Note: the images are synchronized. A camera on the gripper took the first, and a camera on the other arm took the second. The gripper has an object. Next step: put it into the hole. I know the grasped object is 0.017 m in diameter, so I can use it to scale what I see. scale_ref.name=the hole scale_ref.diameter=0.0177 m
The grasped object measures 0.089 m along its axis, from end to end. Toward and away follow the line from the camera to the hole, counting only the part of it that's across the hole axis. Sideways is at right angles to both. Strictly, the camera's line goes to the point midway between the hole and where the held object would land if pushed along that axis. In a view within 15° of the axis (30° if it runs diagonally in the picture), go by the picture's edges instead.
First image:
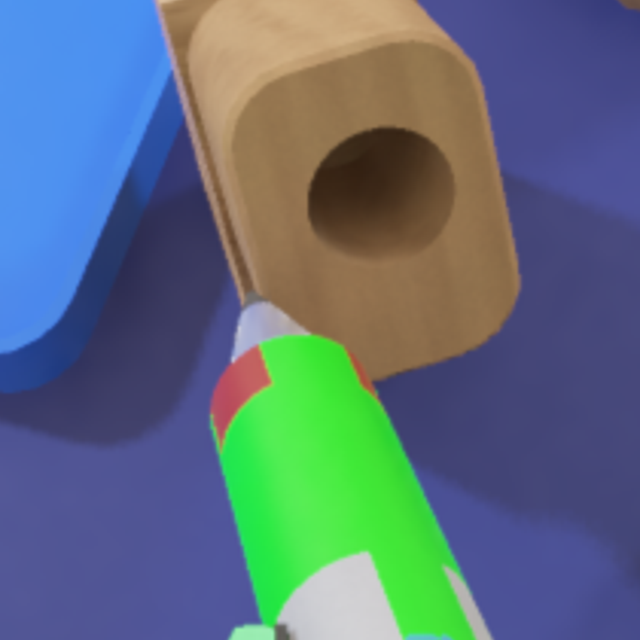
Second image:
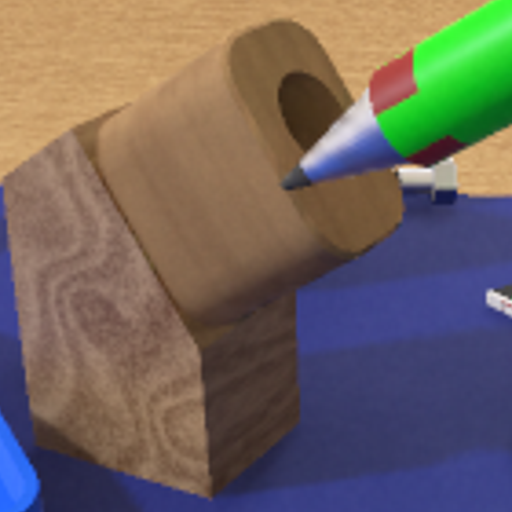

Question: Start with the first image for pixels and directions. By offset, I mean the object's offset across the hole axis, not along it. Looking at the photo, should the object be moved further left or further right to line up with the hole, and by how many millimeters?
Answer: Further right, 19 mm

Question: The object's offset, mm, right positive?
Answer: -19 mm

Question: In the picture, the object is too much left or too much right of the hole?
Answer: Too much left

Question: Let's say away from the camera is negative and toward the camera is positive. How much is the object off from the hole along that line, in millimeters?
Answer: -4 mm
